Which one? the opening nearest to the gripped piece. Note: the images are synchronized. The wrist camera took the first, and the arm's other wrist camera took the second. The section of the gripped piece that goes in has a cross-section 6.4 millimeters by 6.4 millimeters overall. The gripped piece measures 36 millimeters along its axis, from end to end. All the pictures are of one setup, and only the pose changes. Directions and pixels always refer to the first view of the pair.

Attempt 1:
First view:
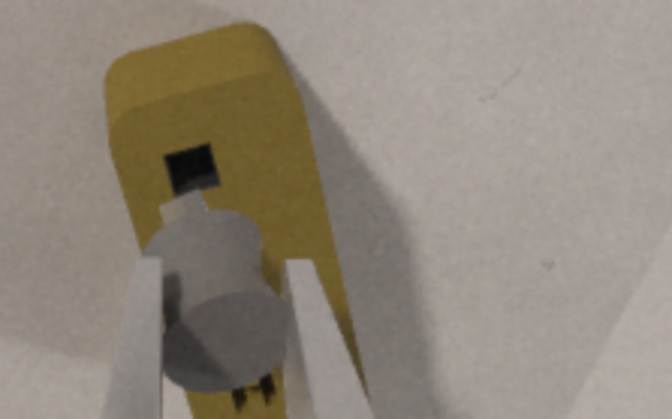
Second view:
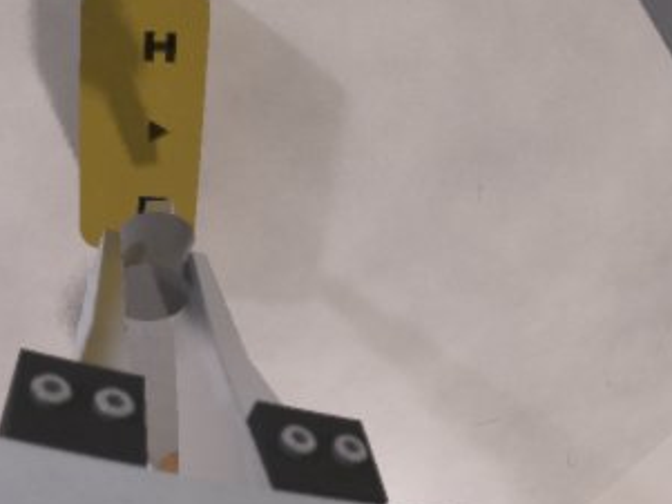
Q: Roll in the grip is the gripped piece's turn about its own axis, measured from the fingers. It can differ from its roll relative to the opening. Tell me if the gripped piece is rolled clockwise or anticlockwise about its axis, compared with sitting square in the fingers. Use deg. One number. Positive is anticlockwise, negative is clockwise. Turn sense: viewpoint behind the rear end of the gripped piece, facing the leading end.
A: 23.2
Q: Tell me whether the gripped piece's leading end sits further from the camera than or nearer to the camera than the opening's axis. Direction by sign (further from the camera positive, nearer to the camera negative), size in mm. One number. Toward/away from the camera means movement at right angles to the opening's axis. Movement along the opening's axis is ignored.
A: 3.4
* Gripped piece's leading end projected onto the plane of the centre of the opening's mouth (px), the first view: (182, 193)
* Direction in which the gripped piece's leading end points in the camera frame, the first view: [-0.13, -0.47, 0.87]

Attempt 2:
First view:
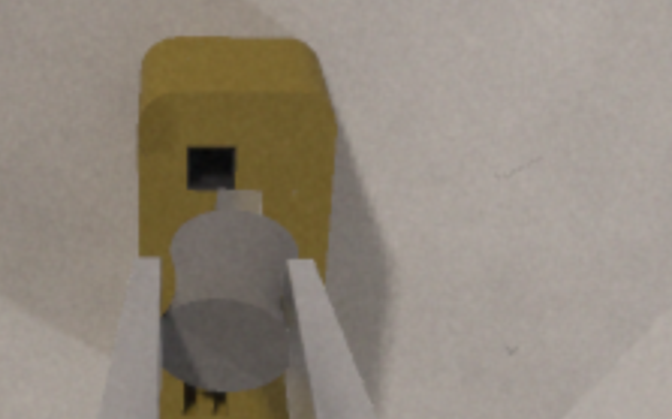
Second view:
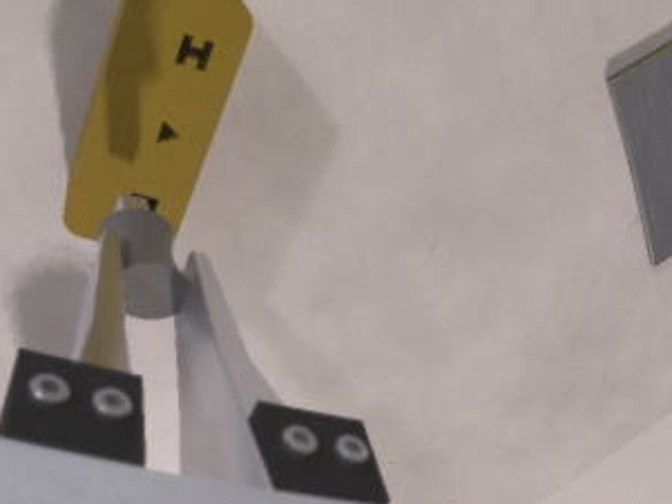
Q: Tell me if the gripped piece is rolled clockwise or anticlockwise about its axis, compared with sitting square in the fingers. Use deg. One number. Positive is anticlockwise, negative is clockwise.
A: 0.0
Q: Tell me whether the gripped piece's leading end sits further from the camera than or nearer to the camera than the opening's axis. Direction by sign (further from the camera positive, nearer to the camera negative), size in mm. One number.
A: 3.5
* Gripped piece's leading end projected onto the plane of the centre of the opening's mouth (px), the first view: (237, 187)
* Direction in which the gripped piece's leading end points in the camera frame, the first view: [0.11, -0.50, 0.86]

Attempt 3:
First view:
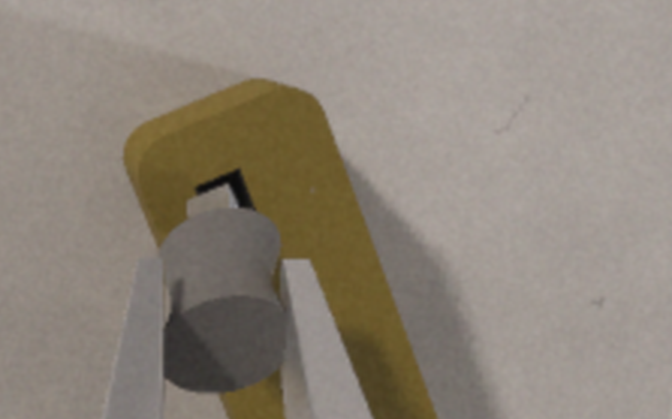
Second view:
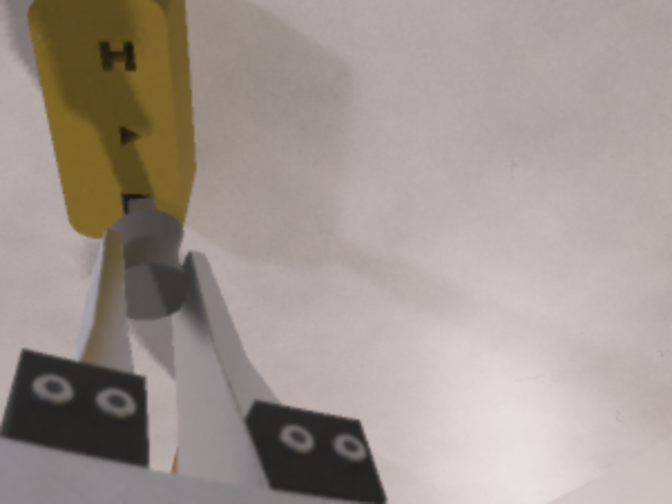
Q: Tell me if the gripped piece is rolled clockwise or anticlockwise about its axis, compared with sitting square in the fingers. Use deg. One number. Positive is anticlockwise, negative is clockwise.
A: 25.0
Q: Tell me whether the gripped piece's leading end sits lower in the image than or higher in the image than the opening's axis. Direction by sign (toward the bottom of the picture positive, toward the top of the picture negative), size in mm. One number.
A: 1.0
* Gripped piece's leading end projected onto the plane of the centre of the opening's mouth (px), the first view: (214, 207)
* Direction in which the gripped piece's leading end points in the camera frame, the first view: [0.00, -0.50, 0.87]

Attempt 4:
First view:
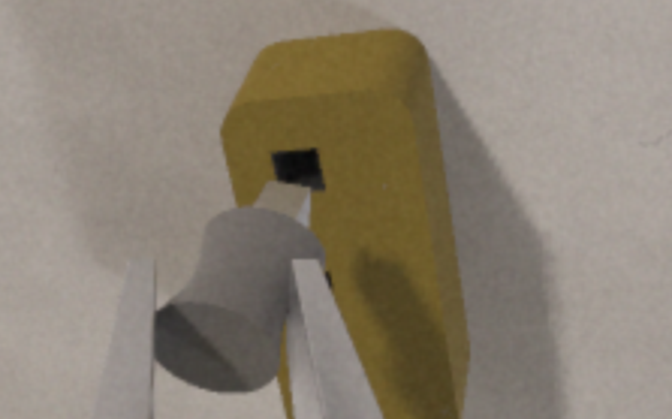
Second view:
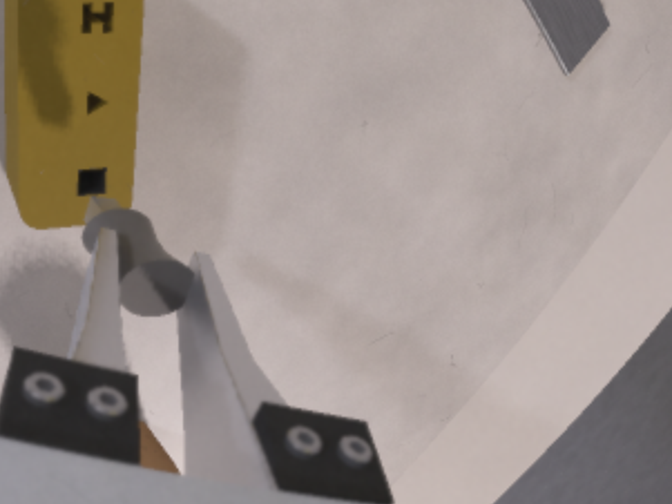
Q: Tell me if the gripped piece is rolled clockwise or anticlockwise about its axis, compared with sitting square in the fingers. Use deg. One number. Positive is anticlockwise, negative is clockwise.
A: 0.4
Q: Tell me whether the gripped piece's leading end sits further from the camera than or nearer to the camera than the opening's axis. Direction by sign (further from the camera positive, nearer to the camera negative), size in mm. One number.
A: -1.7
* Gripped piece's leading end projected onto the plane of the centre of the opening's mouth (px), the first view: (304, 163)
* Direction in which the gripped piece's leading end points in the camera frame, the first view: [0.34, -0.53, 0.77]
